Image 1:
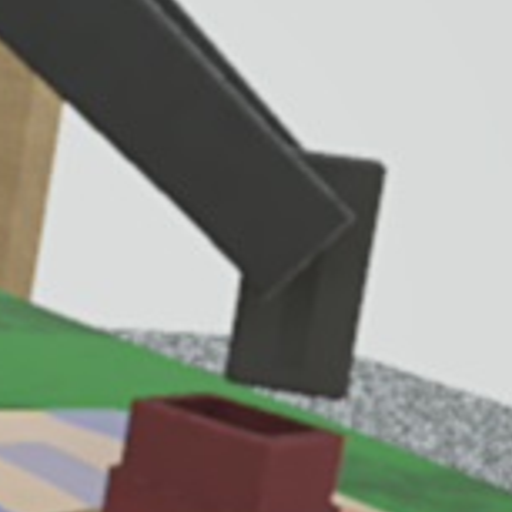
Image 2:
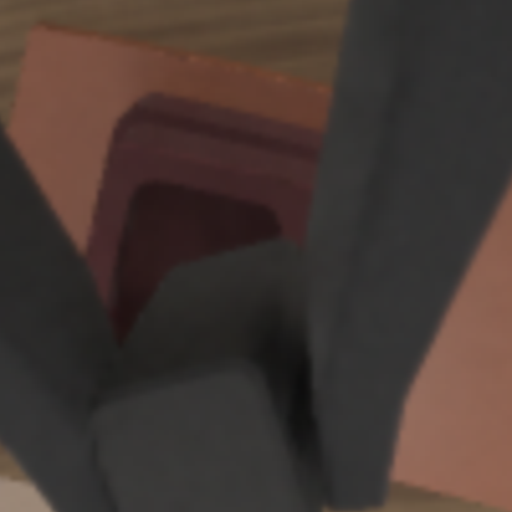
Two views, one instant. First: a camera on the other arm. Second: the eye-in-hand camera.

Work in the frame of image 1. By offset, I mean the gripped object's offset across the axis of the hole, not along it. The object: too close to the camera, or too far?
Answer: Too far

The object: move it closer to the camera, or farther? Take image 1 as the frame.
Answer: Closer

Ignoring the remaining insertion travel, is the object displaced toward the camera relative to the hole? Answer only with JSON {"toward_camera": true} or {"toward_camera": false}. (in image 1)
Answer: {"toward_camera": false}

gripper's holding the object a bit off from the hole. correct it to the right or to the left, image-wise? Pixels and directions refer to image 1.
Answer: to the left

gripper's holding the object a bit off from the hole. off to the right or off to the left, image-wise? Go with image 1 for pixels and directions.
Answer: to the right

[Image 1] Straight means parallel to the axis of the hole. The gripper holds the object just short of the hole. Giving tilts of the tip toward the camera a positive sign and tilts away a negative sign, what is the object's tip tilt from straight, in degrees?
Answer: -2.5°

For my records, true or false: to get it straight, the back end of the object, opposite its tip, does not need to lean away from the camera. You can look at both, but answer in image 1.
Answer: False

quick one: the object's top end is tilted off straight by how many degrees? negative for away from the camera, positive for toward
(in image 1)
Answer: +2.5°
